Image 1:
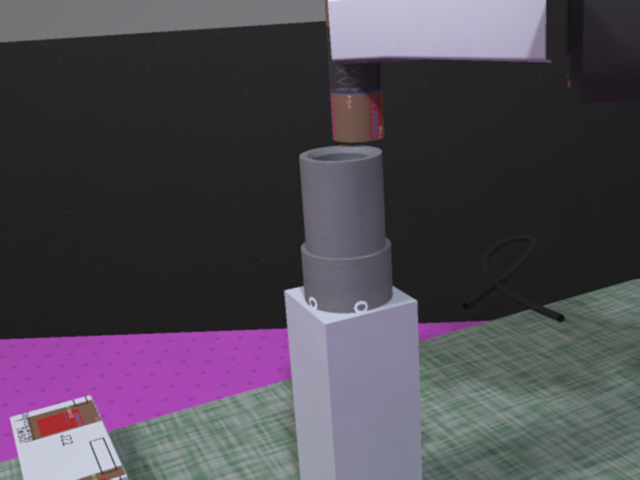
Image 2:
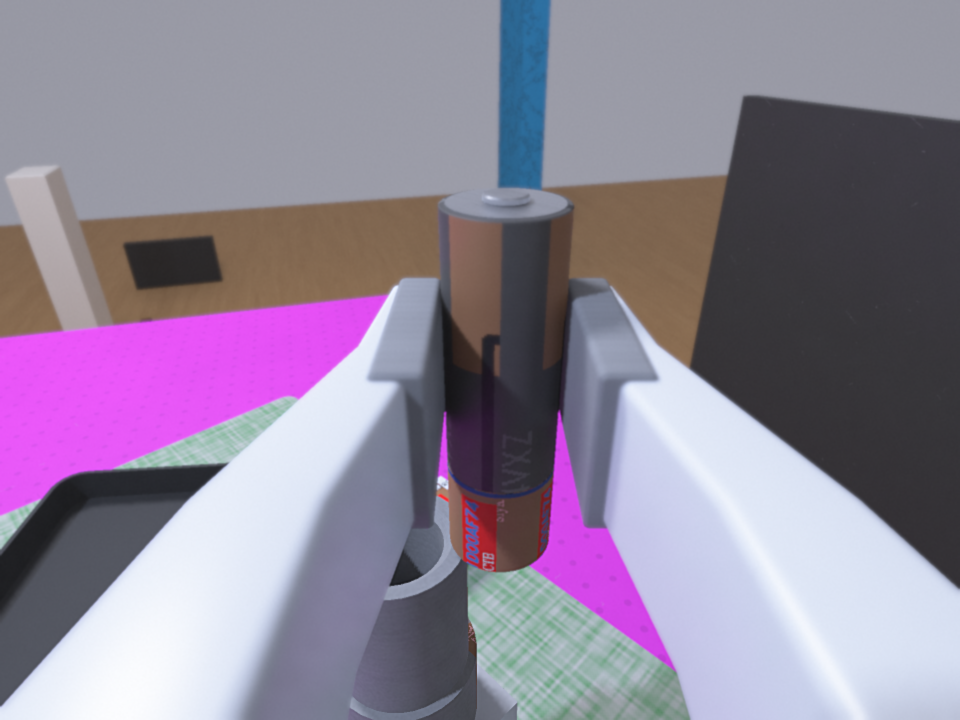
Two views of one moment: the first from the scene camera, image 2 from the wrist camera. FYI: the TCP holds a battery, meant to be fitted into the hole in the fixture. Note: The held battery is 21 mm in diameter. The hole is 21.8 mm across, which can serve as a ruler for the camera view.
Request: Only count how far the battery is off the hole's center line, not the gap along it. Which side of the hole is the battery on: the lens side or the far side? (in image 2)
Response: the lens side

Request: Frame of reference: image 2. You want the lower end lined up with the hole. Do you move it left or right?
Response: Left

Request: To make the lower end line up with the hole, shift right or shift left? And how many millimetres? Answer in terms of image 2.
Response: Left, 23 mm

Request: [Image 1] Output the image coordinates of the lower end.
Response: [358, 138]

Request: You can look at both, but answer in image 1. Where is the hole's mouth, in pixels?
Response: [340, 153]

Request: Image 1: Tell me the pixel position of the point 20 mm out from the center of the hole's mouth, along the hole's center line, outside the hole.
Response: [337, 101]

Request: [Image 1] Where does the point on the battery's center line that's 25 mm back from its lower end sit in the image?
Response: [355, 75]

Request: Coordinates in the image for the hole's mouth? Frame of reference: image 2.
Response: [392, 538]

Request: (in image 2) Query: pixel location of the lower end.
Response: [499, 534]

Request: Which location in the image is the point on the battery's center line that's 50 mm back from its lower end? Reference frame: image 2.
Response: [503, 319]

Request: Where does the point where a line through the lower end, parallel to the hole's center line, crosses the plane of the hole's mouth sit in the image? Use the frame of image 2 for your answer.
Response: [499, 539]

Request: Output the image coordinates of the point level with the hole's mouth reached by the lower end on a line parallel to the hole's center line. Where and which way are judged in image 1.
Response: [358, 141]
